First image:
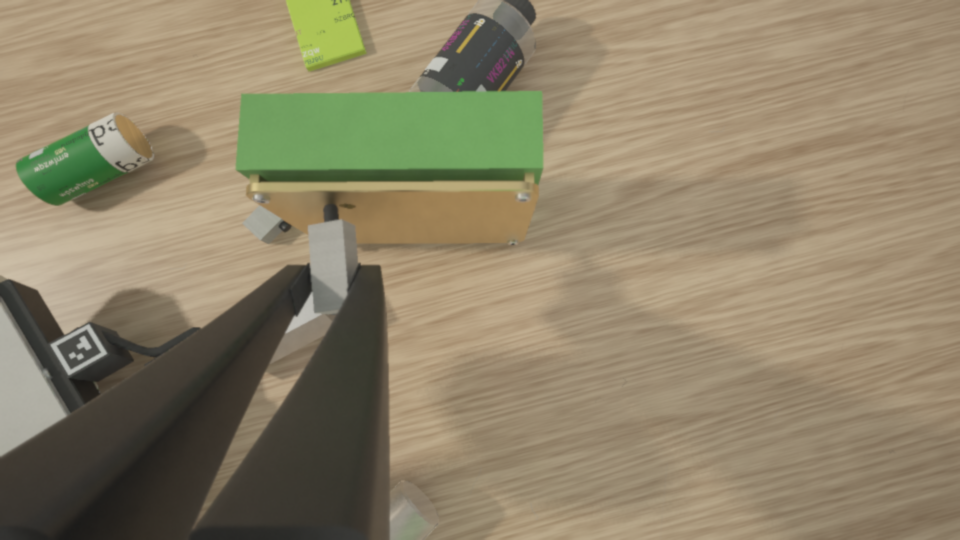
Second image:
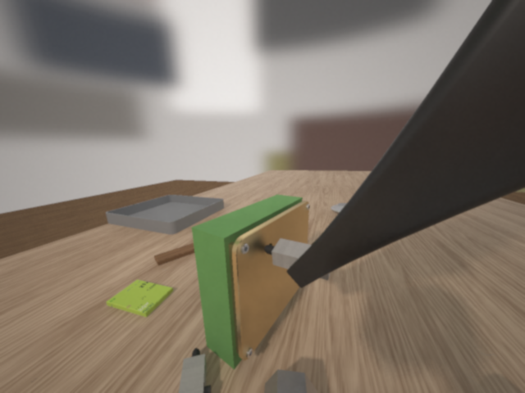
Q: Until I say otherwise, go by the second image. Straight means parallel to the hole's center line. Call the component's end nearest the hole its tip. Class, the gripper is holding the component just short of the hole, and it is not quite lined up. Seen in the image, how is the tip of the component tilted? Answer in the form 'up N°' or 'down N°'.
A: down 4°
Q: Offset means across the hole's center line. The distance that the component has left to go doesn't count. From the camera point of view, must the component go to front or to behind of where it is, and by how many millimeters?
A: To behind, 5.6 mm
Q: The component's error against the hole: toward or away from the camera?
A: Toward
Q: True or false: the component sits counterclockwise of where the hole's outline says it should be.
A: True.
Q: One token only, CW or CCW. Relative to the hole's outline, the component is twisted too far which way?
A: CCW
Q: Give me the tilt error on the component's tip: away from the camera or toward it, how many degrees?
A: Toward the camera, 6°
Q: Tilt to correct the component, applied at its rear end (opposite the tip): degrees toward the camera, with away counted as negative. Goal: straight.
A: 6°
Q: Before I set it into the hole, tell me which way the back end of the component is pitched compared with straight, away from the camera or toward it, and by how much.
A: Away from the camera by 6°
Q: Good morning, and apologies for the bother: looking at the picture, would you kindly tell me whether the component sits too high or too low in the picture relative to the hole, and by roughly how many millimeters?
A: Too low, by 1.4 mm
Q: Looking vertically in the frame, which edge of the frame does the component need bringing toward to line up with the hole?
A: The top edge
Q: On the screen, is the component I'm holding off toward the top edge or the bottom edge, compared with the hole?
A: bottom
